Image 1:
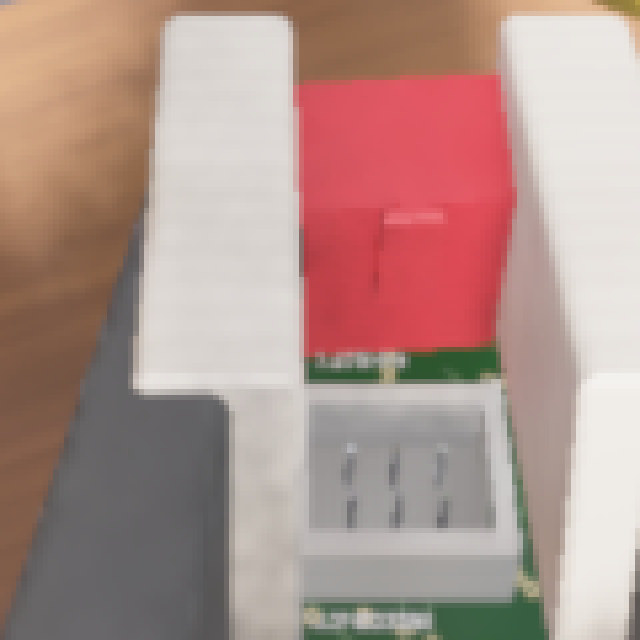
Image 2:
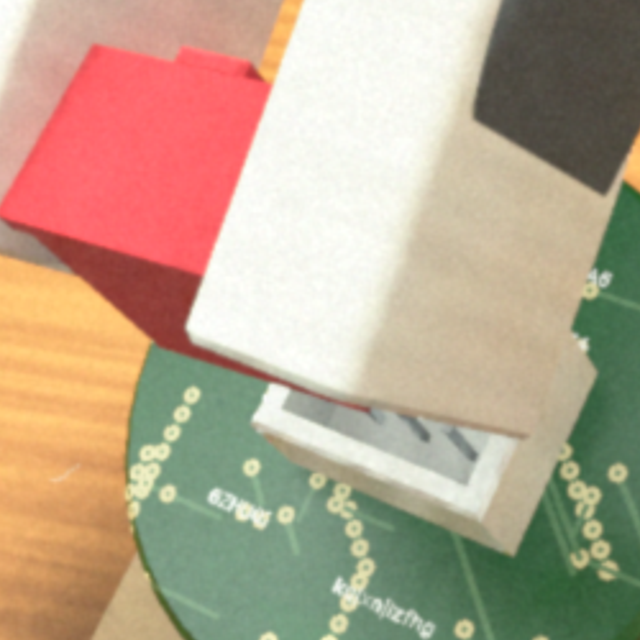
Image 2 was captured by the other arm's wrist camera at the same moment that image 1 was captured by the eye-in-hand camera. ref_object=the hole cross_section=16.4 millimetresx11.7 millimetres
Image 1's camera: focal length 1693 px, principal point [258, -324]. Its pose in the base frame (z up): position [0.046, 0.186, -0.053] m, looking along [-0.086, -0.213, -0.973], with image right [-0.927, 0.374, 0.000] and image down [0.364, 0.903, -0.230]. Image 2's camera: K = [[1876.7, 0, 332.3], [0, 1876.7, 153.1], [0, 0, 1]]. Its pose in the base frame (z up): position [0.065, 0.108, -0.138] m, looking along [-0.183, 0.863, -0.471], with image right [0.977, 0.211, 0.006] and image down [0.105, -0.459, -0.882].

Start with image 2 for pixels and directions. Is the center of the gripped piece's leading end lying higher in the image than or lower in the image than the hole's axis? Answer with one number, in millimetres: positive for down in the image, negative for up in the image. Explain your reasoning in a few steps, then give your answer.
Leading end at [296, 303], hole at [405, 376]
Gap along the axis ≈ 22.6 mm
Pushed straight in, it lands at [407, 423]
Its miss has a component of 47.0 px down in the image
Scale that way ≈ 12.72 px/mm
Offset = 47.0 / 12.72 = 3.7 mm
Answer: 3.7
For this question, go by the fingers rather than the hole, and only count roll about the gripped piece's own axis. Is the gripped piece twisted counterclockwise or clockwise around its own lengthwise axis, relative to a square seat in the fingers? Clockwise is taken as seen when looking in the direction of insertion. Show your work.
Across its leading end, its midline runs from [262, 381] to [330, 228]
Square in the fingers, that would run from [257, 379] to [334, 229]
So it's rolled about 4° counterclockwise
Answer: Counterclockwise
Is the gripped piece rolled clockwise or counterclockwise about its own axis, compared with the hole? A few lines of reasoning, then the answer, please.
Across its leading end, its midline runs from [262, 381] to [330, 228]
Matched to the hole, that would run from [257, 379] to [334, 229]
So it's rolled about 4° counterclockwise
Answer: Counterclockwise
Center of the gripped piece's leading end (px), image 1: [388, 291]
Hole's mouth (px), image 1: [398, 463]
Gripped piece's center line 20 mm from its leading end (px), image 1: [401, 144]
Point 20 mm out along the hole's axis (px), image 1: [411, 344]
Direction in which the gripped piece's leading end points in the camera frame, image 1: [0.00, 0.78, 0.62]
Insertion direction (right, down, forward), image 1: [0.00, 0.78, 0.62]
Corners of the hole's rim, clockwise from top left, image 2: [348, 275], [534, 342], [466, 486], [279, 409]
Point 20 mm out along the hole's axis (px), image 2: [310, 268]
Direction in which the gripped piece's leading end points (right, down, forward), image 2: [0.34, 0.45, 0.82]
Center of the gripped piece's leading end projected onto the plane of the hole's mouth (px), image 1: [376, 429]
